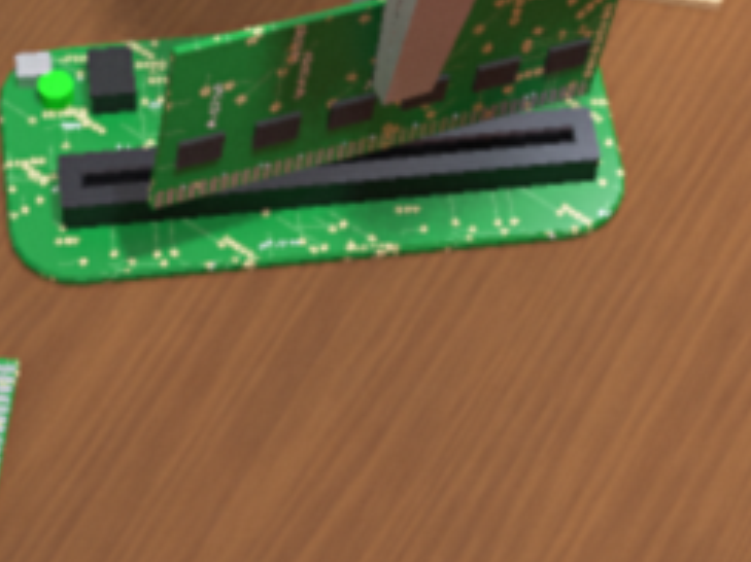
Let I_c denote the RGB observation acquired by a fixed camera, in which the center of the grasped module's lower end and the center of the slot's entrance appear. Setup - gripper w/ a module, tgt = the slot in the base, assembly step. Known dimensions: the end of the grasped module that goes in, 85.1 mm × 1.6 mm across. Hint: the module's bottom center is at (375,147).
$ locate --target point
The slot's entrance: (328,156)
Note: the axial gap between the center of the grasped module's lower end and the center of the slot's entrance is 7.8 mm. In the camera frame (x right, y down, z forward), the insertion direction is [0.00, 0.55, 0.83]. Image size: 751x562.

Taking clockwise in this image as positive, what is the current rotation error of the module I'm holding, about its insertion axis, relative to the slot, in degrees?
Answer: -18°
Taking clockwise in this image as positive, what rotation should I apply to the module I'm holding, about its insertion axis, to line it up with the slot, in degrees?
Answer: +18°
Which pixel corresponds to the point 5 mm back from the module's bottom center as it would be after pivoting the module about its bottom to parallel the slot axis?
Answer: (376,129)
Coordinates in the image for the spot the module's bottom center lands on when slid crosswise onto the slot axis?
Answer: (329,129)
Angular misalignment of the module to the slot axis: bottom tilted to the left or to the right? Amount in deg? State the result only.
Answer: left, 7°
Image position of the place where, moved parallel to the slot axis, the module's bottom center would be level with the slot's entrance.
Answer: (373,173)
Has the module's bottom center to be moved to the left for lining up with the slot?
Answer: yes
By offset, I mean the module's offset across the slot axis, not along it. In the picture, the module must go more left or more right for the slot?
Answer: More left
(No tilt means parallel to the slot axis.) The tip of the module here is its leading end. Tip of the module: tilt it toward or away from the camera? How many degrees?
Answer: Away, 6°
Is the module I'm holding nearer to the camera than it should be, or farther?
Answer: It's nearer than it should be.
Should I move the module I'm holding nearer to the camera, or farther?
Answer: I should move it farther.
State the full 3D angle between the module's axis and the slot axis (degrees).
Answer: 9°
